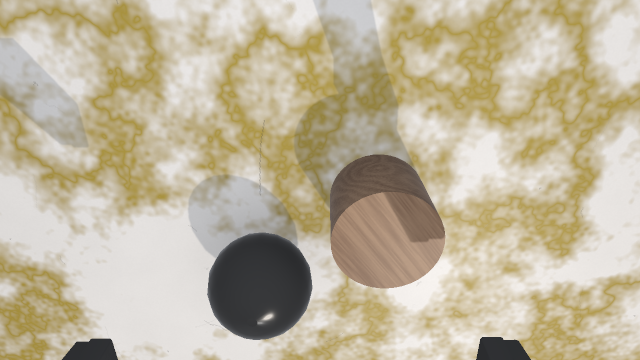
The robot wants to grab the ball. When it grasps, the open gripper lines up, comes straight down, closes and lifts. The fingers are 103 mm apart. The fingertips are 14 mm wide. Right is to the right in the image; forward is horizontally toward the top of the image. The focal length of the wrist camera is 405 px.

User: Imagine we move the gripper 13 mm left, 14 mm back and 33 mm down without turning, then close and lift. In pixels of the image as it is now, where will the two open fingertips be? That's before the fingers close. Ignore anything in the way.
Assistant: (132, 313) and (404, 312)

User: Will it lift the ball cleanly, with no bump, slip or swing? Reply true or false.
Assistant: false
